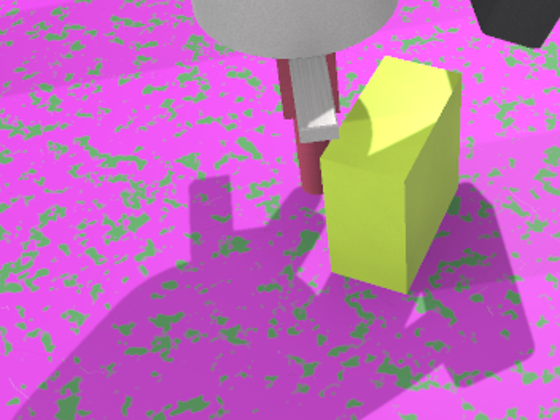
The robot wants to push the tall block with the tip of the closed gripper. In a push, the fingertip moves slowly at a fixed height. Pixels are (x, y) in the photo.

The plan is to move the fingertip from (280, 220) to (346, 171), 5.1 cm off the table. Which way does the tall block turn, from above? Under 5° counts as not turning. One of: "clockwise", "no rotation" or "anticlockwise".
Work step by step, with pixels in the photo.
In the photo, it goes mostly right.
The center of mass is at (395, 174). Projected to the push's height, it's at (394, 132).
The push's line passes through the center of mass.
Pushing right, through the center of mass, slides it with almost no turn.
Answer: no rotation
